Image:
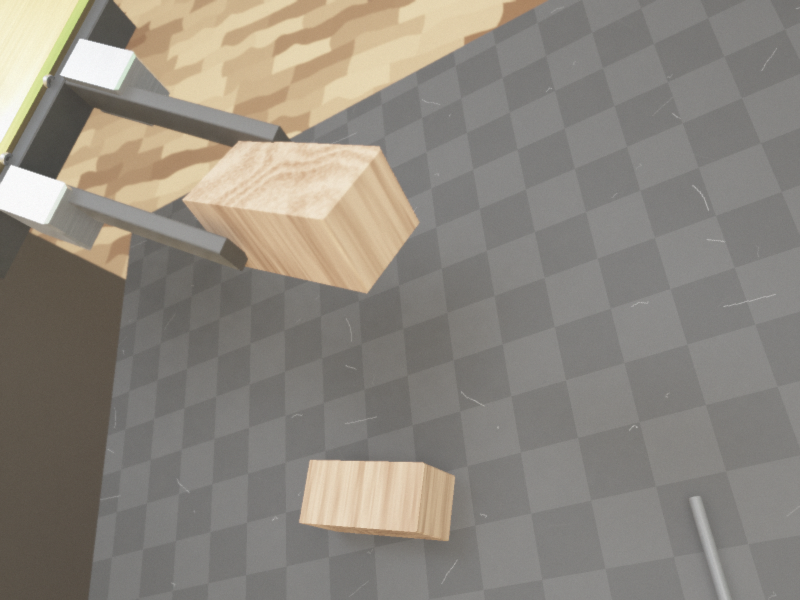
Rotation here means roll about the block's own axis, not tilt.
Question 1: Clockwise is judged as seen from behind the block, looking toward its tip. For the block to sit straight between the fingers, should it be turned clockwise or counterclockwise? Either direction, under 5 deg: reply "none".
Clockwise
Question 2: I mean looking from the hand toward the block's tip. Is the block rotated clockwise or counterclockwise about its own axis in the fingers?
Counterclockwise
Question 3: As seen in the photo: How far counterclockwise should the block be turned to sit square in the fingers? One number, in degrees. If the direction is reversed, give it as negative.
18.8
